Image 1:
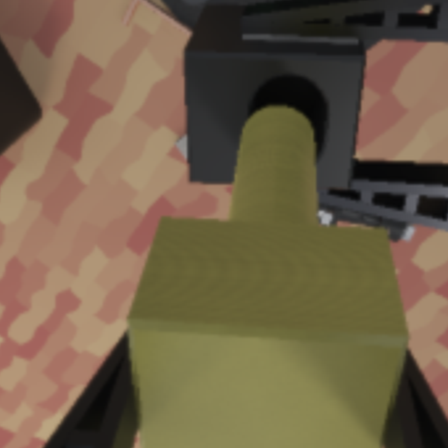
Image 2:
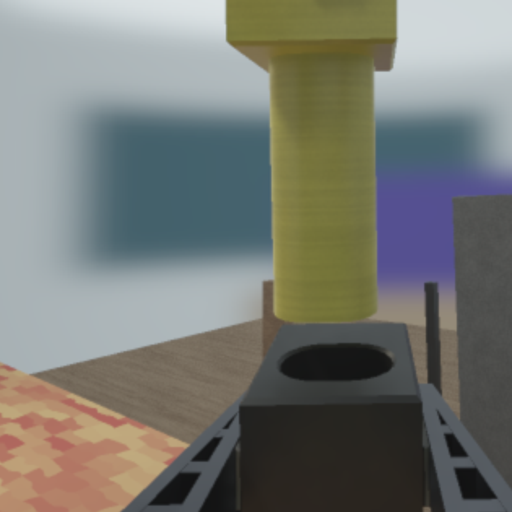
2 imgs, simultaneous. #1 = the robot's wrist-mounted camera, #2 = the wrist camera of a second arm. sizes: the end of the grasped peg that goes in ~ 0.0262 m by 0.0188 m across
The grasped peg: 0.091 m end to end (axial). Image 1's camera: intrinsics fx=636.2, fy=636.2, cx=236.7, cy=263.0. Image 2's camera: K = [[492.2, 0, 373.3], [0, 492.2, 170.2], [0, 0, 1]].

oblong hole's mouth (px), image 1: (287, 126)
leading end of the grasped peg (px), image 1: (276, 154)
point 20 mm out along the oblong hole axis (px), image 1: (286, 158)
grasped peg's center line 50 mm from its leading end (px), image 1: (270, 264)
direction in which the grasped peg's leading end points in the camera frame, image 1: [0.08, -0.58, 0.81]
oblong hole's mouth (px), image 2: (336, 360)
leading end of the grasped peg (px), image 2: (326, 309)
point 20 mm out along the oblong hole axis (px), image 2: (335, 281)
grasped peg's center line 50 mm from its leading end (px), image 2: (322, 113)
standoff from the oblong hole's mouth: 12 mm
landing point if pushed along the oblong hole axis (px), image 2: (327, 356)
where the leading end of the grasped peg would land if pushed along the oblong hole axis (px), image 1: (277, 135)
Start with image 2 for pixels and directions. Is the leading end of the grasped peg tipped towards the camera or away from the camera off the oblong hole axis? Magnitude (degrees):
0°
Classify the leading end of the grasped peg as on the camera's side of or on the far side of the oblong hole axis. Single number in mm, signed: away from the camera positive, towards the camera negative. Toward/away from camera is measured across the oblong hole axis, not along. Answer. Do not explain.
3
